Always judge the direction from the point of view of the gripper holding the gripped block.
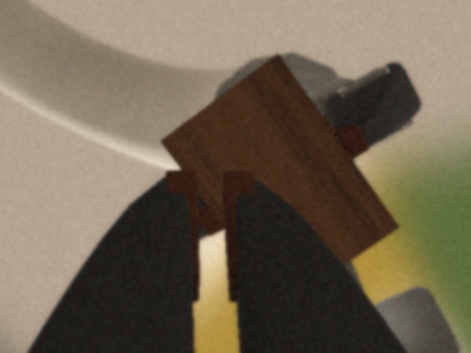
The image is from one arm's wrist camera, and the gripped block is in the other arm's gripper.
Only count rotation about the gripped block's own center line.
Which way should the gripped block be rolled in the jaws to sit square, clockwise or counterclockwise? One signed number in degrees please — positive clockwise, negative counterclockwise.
-7
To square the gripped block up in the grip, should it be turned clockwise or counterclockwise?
Counterclockwise
